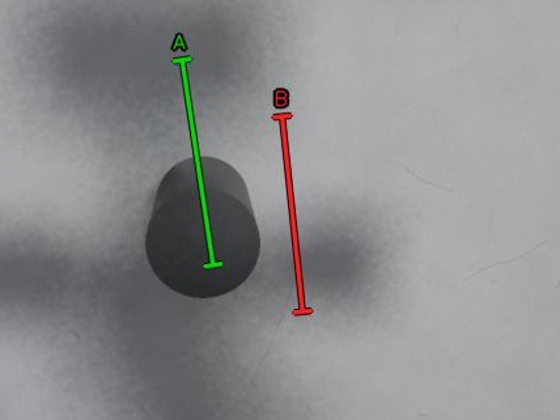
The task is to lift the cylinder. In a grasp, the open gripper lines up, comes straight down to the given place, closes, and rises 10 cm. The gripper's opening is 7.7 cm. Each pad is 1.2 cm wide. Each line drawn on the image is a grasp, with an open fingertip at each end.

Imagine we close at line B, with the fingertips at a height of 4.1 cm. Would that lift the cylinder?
No
